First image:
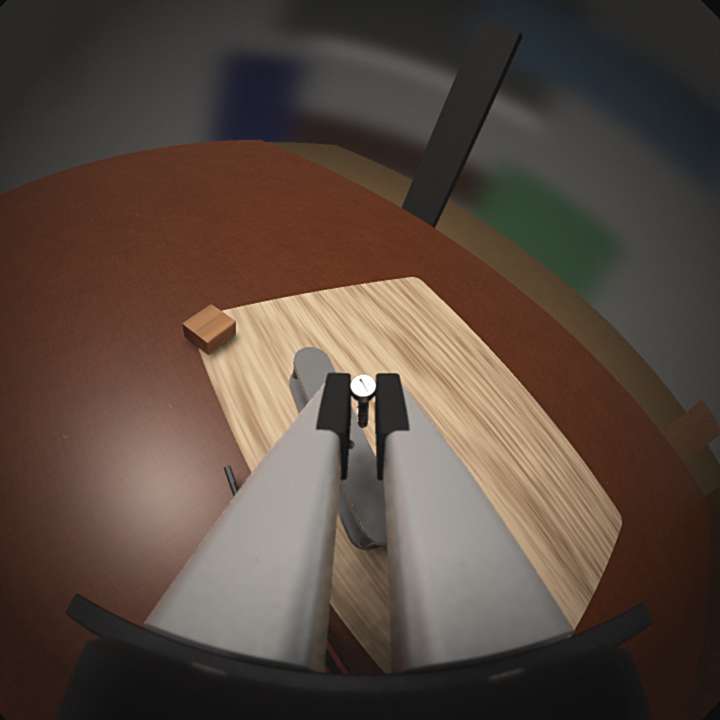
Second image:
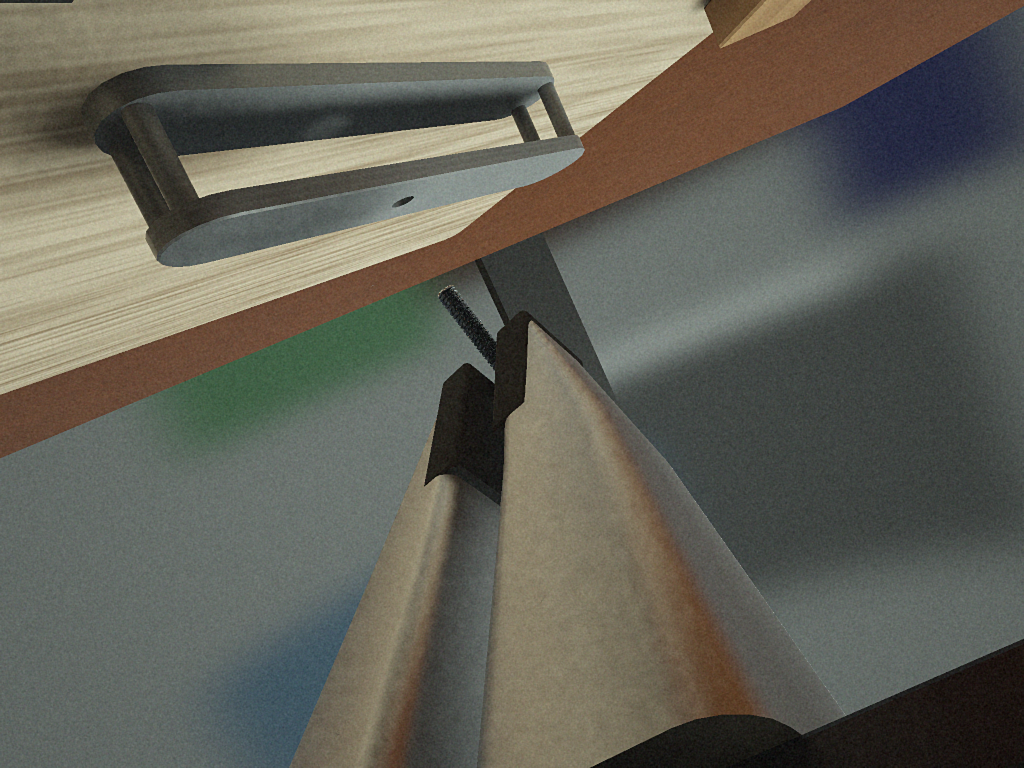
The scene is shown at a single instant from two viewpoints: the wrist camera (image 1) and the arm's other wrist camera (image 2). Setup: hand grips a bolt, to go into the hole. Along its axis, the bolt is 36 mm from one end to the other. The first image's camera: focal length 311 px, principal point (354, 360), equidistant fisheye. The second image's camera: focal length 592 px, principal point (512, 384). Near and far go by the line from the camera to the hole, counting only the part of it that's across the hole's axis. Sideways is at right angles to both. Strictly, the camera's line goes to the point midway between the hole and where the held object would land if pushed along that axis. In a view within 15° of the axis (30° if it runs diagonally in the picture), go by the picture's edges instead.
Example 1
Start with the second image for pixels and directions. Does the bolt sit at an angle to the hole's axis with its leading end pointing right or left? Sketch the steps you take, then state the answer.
Leading end at (445, 291)
10 mm back along its center line: (470, 323)
If it were straight, that would be at (463, 329)
The difference has a component of 8.9 px right
At about 4.2 px/mm, that's 8.9 / 4.2 = 2.1 mm
Its tail end leans asin(2.1 / 10) = 12° that way, so its leading end points left
So: left
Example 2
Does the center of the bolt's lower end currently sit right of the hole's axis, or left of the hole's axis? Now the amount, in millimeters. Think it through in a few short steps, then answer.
Leading end at (445, 291), hole at (402, 201)
Gap along the axis ≈ 22.9 mm
Pushed straight in, it lands at (402, 201)
Its miss has a component of 0.0 px left
Scale that way ≈ 4.27 px/mm
Offset = 0.0 / 4.27 = 0.0 mm
So: 0.0 mm
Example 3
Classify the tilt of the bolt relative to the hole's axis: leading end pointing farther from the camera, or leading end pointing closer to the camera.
farther
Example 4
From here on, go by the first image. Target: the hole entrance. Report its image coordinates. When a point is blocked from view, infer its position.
(349, 444)
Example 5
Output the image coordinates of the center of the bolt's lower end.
(362, 423)
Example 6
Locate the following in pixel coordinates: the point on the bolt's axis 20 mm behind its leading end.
(363, 404)
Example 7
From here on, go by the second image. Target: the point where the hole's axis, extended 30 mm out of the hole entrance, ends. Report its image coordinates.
(458, 318)
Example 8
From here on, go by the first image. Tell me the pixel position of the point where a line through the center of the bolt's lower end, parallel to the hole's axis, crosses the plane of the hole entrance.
(349, 444)
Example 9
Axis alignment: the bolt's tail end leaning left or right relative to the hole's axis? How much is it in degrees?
11° left
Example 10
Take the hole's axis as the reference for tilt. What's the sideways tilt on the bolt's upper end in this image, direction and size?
Left, 11°
